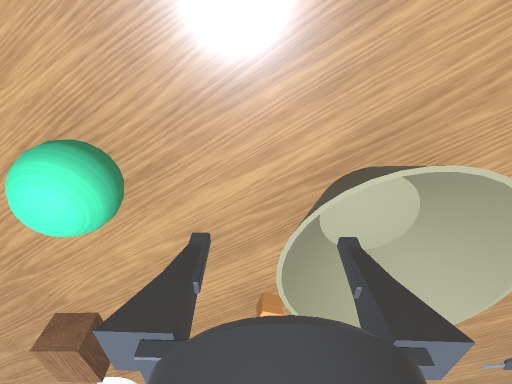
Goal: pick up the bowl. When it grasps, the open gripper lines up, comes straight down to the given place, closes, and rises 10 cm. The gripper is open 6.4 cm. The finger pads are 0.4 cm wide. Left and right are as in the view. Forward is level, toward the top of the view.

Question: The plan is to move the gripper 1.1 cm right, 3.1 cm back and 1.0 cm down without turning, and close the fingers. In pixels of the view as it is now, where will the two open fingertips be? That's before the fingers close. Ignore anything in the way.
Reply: [236, 264] and [343, 267]

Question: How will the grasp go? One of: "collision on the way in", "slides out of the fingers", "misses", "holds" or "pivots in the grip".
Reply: misses
